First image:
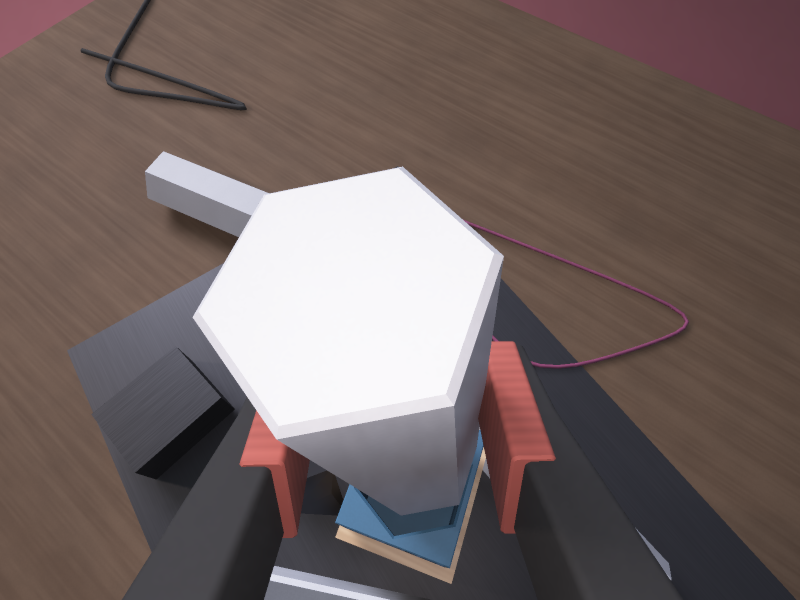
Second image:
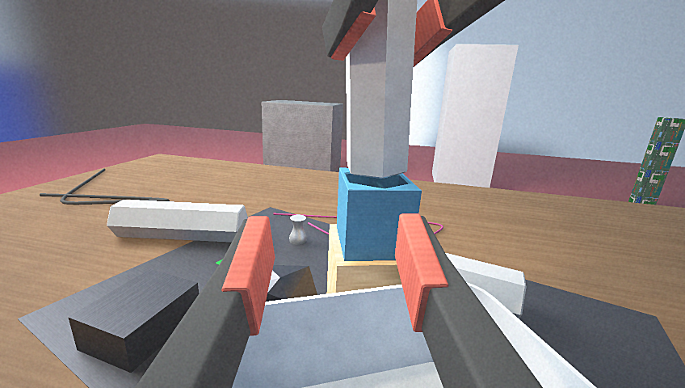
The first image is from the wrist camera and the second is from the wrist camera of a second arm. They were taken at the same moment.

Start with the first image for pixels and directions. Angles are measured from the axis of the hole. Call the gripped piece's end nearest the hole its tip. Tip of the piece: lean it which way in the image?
Left

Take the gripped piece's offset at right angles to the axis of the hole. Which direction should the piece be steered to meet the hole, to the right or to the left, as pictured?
It should be steered to the left.

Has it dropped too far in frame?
No

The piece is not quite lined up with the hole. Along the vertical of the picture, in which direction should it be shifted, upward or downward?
Downward

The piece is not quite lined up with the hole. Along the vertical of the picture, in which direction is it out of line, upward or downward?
Upward
